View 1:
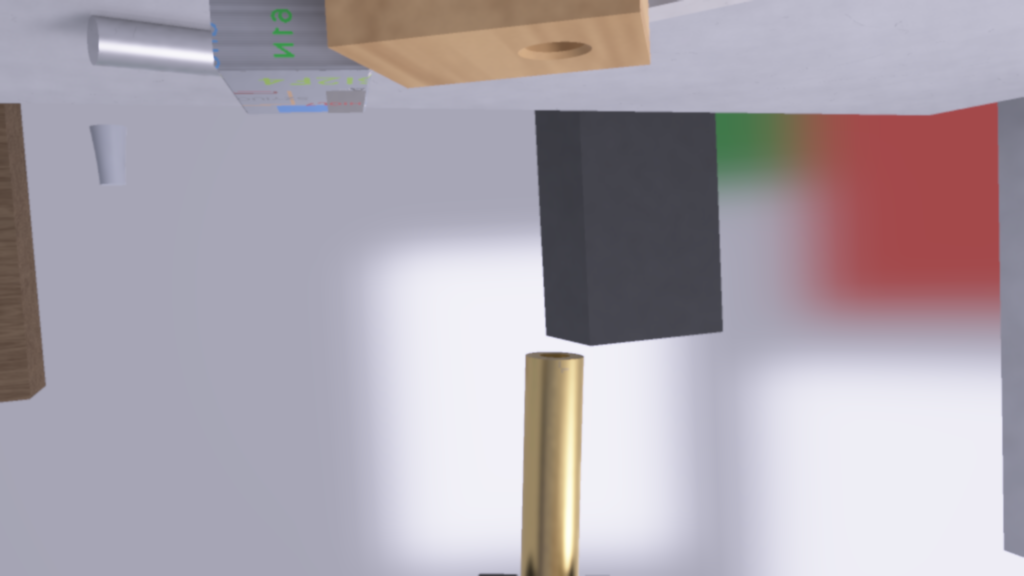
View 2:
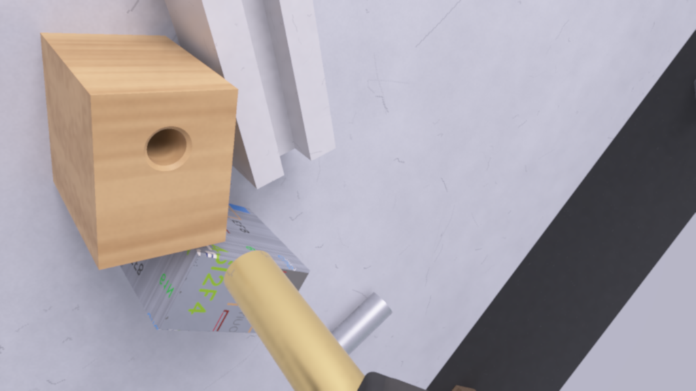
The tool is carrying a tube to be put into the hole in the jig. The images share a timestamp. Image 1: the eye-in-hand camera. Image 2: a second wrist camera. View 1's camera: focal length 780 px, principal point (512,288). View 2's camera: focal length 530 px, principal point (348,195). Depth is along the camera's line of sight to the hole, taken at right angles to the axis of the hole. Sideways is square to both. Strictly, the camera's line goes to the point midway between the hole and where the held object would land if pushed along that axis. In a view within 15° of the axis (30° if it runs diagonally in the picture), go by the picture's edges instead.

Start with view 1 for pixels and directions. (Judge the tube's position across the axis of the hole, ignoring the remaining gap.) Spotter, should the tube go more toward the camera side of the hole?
No
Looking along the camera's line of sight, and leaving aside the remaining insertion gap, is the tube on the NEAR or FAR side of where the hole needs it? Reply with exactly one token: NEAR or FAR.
NEAR
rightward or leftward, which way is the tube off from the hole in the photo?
leftward
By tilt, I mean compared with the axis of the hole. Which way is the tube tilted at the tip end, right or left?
Right
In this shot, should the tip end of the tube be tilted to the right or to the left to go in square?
It should be tilted to the left.
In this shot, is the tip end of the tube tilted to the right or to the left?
It's tilted to the right.
